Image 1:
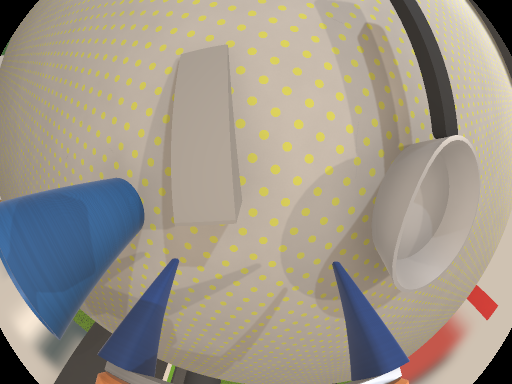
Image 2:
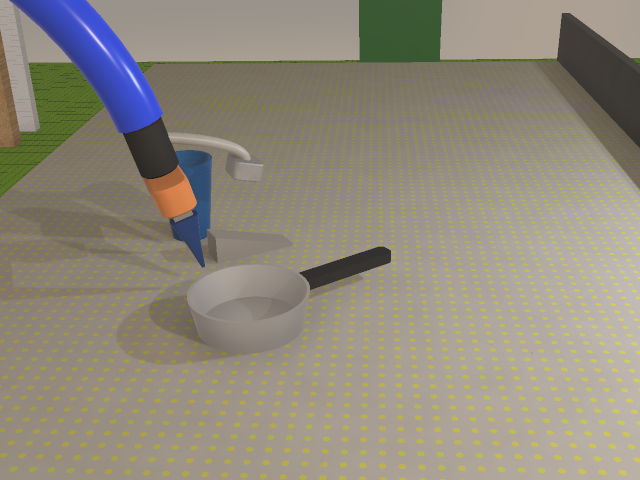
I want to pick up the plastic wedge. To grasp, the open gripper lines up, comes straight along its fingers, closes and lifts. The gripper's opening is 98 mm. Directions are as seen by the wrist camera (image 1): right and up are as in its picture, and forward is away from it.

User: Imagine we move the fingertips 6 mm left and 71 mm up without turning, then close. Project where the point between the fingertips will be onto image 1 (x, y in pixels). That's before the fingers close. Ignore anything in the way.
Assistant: [244, 146]

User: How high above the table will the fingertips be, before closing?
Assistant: 11 mm

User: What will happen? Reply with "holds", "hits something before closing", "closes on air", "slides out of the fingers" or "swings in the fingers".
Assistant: holds
